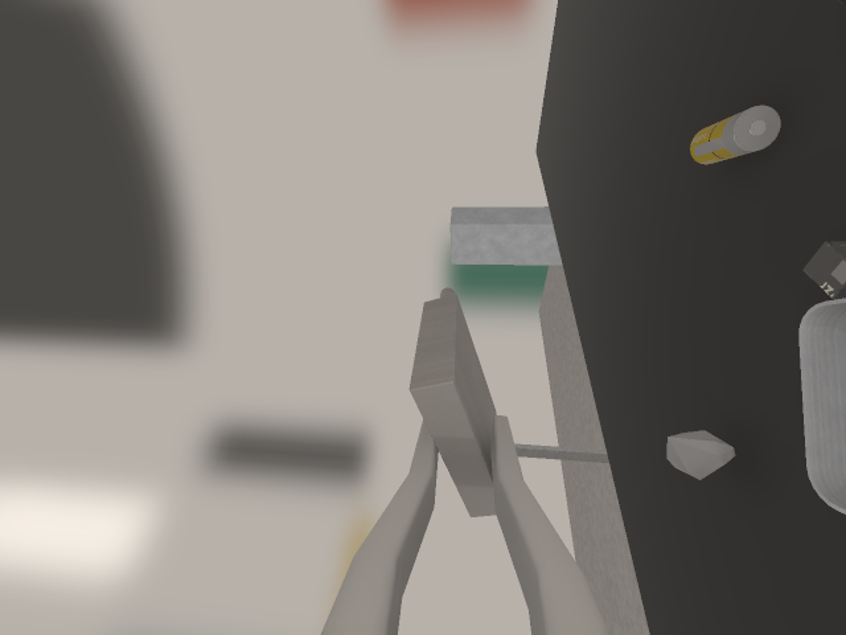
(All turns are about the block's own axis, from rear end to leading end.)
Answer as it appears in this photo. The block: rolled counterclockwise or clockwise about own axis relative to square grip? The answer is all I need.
Counterclockwise
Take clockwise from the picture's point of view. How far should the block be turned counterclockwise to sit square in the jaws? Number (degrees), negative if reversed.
-16.7
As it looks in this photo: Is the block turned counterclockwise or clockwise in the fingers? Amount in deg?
16.7° counterclockwise
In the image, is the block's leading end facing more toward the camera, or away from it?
Away
